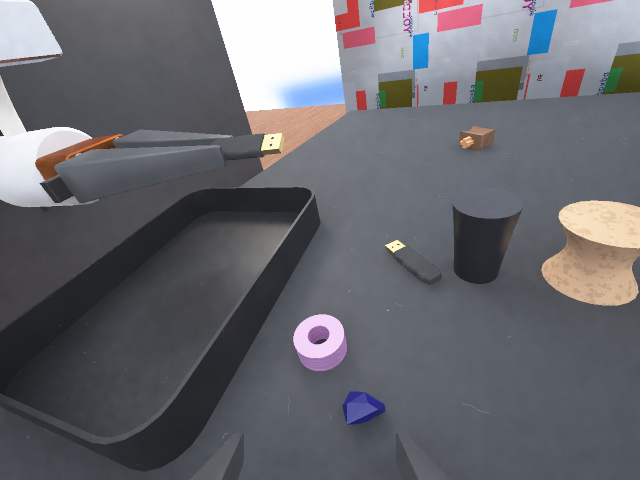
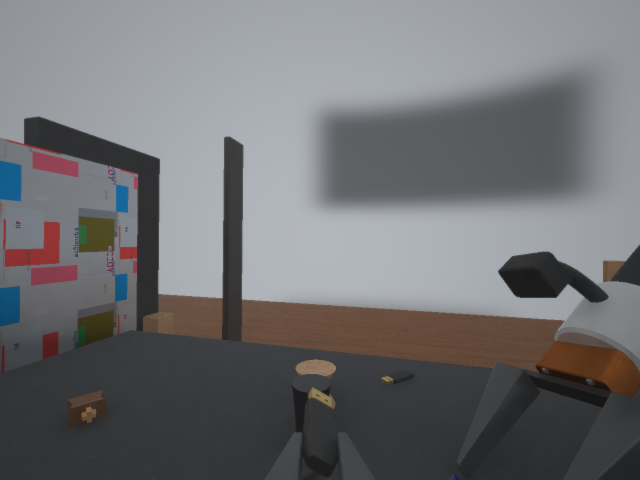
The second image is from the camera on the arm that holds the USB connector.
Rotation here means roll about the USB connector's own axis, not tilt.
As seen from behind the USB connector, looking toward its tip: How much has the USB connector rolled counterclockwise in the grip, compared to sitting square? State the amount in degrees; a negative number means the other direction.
-30.1
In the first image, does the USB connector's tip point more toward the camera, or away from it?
toward
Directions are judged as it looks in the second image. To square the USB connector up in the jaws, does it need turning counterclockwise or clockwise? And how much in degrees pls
30.1° counterclockwise
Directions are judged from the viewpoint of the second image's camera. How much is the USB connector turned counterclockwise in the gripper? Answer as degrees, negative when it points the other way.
-30.1
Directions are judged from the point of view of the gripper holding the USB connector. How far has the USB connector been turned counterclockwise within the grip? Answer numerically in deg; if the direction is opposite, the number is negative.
-30.1
